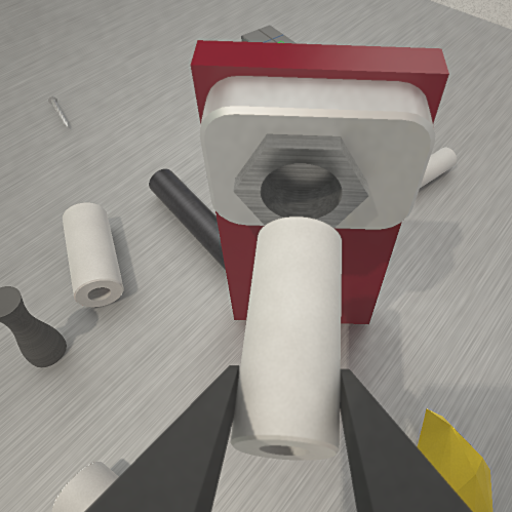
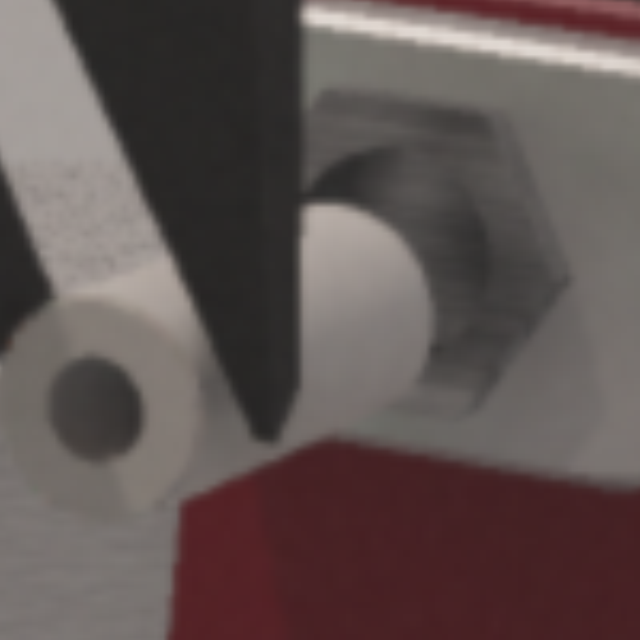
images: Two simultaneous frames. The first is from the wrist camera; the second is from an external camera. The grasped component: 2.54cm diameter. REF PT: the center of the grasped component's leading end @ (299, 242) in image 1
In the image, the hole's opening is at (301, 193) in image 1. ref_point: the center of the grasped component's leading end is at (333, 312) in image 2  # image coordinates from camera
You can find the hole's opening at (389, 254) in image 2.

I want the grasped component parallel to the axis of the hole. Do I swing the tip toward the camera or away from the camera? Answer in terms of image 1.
away
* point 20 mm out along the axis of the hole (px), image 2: (321, 275)
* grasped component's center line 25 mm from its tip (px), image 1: (294, 318)
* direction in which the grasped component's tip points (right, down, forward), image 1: [0.07, -0.83, 0.56]
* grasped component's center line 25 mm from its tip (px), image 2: (236, 352)
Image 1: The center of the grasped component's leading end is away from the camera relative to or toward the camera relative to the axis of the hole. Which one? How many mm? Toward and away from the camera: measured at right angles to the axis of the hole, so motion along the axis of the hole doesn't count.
5 mm away
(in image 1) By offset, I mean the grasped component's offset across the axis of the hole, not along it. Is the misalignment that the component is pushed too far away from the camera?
Yes
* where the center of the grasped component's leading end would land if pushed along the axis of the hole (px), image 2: (384, 295)
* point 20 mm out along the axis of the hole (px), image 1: (299, 244)
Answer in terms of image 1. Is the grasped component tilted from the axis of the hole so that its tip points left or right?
right
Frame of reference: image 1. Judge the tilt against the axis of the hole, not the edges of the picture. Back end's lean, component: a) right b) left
b
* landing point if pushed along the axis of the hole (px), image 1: (300, 204)
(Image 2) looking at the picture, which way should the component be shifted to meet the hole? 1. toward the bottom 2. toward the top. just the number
2
